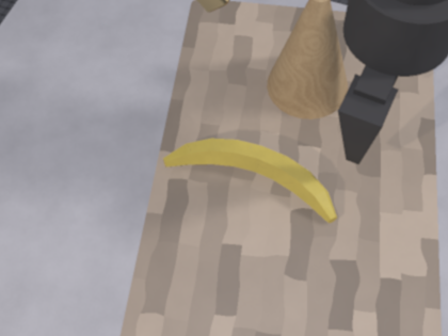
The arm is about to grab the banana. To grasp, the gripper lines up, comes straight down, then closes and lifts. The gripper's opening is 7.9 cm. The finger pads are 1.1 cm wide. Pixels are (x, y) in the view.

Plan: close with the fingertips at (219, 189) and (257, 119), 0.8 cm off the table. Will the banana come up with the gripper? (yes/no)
yes
